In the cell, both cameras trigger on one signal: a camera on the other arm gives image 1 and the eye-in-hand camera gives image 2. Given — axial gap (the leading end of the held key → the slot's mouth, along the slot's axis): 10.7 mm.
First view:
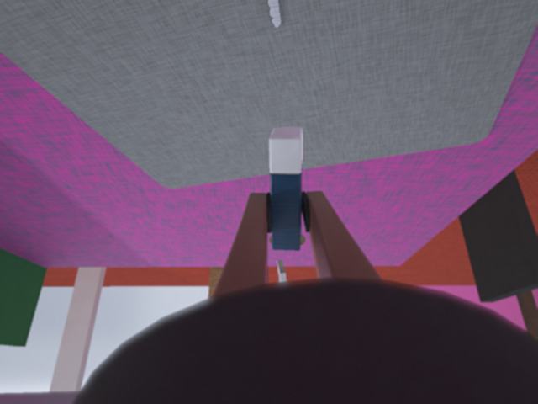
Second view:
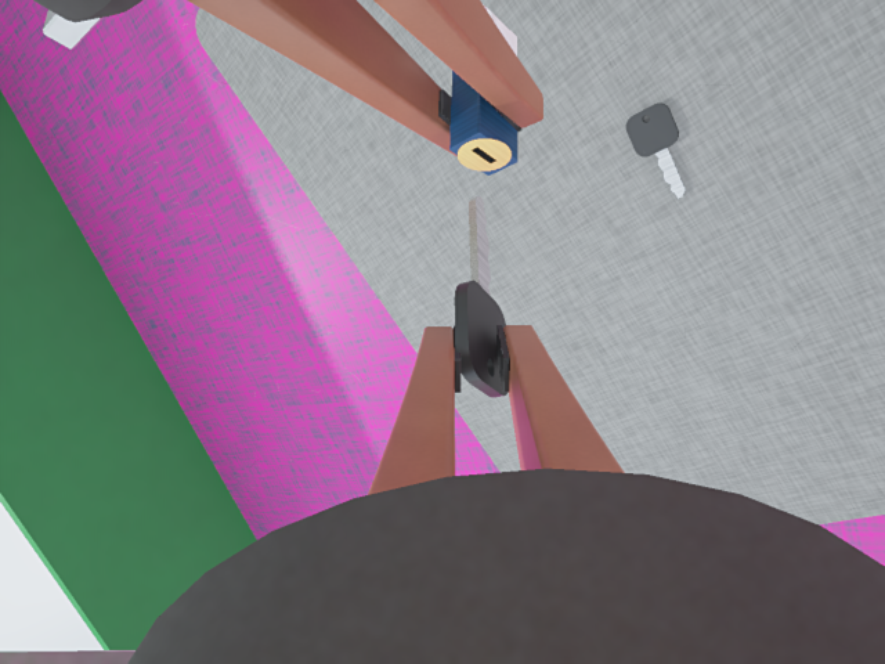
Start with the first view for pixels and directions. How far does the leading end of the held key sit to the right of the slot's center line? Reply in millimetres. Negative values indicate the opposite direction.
-2.8

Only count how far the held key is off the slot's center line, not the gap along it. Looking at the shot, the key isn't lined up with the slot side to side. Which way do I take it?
Right

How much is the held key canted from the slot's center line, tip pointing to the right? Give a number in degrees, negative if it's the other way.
-6

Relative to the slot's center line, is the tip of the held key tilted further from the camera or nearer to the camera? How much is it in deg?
3° further

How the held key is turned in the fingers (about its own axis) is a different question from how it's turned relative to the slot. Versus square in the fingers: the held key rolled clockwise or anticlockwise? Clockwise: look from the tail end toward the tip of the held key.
anticlockwise

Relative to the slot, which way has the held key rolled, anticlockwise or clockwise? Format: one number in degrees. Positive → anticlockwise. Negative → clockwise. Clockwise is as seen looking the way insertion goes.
-17

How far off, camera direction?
1.5 mm too far from the camera.
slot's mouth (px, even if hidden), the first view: (287, 239)
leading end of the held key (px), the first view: (280, 261)
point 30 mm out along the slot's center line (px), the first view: (287, 304)
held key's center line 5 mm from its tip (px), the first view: (281, 272)
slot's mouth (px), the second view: (484, 155)
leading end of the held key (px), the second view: (478, 199)
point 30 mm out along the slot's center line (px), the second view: (482, 265)
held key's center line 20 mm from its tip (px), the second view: (480, 268)
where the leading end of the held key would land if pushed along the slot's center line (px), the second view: (478, 162)
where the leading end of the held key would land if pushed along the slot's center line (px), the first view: (279, 237)
